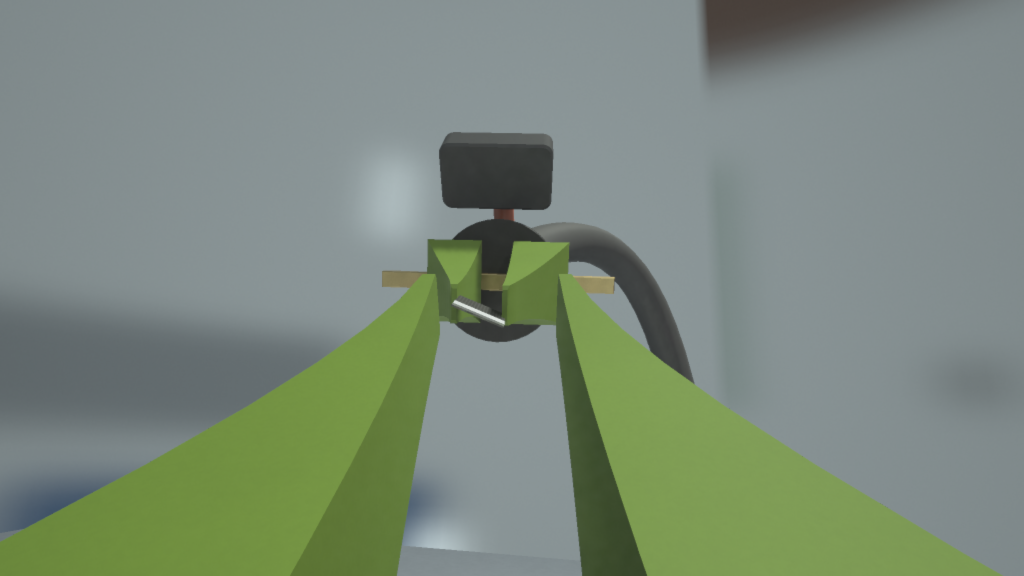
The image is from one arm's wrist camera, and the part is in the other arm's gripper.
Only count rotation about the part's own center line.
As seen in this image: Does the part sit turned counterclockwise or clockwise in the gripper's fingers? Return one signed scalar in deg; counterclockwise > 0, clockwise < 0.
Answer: -22

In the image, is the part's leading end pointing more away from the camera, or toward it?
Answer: toward
